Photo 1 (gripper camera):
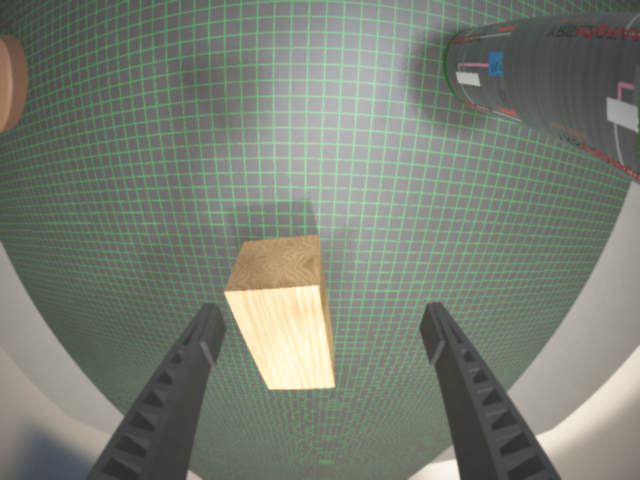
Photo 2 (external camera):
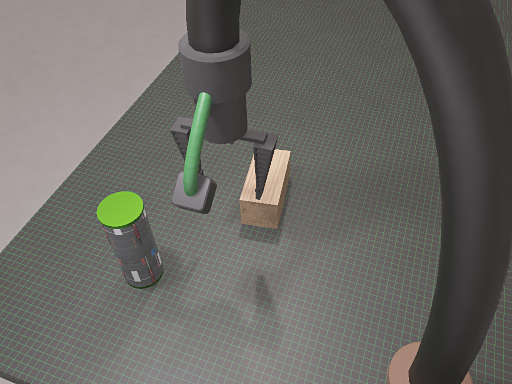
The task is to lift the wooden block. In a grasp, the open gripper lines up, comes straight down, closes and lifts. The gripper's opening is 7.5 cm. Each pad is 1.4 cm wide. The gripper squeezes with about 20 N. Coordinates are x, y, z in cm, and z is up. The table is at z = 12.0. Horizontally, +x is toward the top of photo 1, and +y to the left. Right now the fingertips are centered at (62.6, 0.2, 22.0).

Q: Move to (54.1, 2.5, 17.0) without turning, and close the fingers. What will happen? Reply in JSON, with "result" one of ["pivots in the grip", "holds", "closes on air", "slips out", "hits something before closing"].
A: {"result": "holds"}

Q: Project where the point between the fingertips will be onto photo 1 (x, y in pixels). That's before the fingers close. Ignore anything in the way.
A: (288, 347)

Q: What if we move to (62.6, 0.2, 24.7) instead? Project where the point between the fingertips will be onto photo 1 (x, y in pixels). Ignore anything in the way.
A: (322, 383)

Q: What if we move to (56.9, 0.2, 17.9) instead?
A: (321, 332)

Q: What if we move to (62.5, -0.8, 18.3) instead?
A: (342, 262)

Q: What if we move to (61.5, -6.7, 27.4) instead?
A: (527, 439)

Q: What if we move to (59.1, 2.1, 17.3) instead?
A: (288, 299)

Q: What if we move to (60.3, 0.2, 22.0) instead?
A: (322, 356)

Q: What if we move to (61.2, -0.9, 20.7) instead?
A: (348, 318)

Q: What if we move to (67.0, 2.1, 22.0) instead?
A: (254, 209)
